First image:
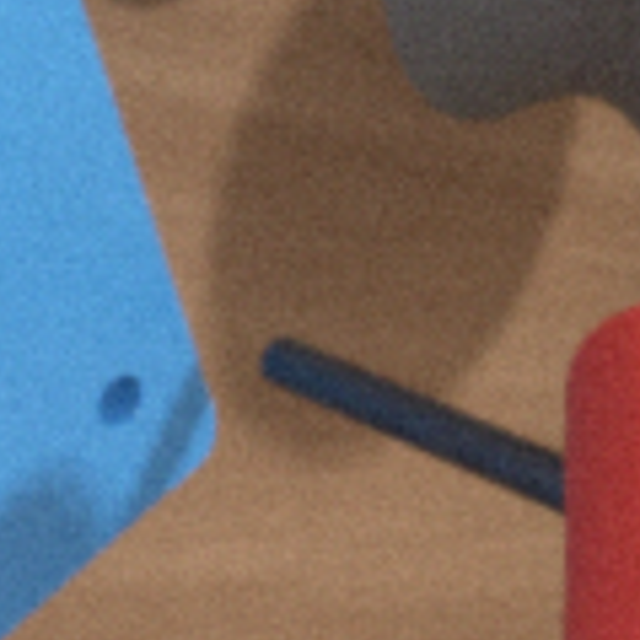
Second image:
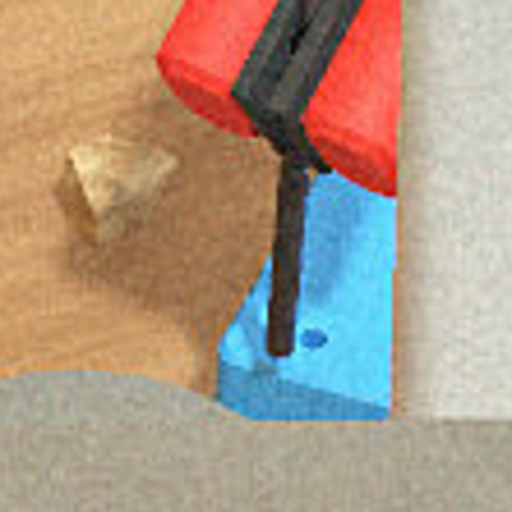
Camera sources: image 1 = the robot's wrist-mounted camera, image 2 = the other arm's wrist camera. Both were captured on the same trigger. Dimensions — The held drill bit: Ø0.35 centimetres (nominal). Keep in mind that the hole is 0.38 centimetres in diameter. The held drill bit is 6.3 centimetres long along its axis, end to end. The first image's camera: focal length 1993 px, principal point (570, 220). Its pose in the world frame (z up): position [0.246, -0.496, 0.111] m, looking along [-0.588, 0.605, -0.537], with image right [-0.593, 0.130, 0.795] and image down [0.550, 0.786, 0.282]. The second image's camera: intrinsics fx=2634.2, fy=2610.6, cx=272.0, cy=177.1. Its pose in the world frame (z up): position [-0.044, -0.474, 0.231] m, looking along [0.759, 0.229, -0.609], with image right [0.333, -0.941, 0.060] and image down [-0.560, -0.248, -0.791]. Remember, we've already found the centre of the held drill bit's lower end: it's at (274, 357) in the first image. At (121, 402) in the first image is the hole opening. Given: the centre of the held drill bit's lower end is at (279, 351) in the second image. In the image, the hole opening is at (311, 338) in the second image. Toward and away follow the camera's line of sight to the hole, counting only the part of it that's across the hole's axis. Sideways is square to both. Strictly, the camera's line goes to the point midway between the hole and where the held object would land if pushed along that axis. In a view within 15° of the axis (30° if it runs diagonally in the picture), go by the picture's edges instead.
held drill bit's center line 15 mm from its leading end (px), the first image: (439, 430)
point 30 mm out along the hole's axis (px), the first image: (462, 570)
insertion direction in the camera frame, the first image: [-0.79, -0.28, 0.54]
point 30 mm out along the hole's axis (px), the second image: (329, 144)
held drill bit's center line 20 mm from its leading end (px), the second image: (290, 221)
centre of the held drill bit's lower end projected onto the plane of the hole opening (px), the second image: (276, 382)
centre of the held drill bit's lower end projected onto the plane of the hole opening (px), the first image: (223, 334)
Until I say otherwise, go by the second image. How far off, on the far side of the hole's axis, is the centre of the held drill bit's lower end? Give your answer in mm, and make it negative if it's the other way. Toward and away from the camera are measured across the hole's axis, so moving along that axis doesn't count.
-9
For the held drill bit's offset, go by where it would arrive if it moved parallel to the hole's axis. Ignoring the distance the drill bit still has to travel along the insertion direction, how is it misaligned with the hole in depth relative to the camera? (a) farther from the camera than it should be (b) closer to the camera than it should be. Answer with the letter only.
b
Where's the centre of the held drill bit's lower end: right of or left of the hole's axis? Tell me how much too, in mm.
4 mm left
